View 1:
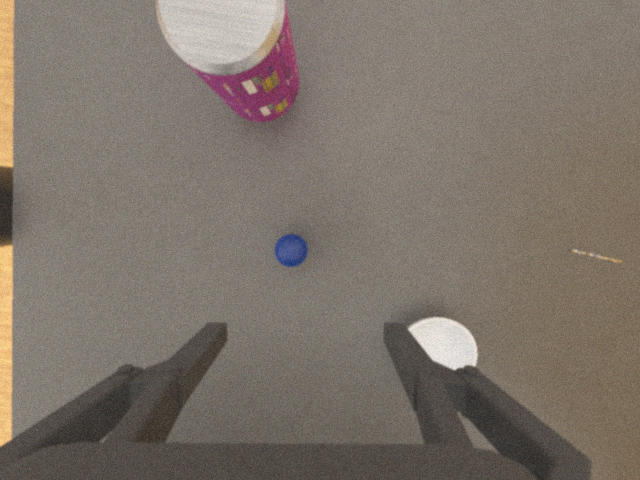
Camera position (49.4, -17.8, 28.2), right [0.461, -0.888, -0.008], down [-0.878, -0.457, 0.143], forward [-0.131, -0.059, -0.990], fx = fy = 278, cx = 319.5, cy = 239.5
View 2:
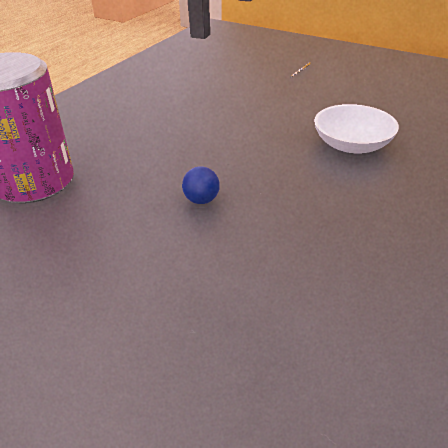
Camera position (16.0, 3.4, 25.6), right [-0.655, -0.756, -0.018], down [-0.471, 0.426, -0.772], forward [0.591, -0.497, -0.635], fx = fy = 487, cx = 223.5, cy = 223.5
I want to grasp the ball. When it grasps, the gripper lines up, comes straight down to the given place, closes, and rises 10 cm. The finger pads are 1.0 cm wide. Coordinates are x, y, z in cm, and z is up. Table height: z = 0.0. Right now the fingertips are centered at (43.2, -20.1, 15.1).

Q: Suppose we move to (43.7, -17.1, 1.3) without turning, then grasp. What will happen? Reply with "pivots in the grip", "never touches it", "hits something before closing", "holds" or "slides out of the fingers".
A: holds
